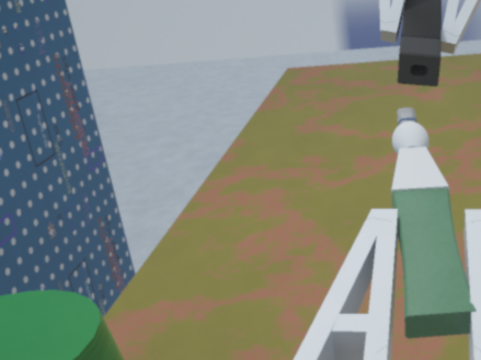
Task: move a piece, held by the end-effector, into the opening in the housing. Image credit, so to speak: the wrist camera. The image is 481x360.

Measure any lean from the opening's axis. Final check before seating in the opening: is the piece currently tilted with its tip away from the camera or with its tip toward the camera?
It is tilted with its tip 7° away from the camera.

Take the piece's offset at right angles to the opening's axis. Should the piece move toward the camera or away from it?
away

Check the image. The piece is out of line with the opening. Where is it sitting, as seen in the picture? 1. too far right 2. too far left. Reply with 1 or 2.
2

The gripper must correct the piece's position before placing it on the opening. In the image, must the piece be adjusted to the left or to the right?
To the right

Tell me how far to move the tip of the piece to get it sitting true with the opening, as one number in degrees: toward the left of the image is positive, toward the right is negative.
-6°
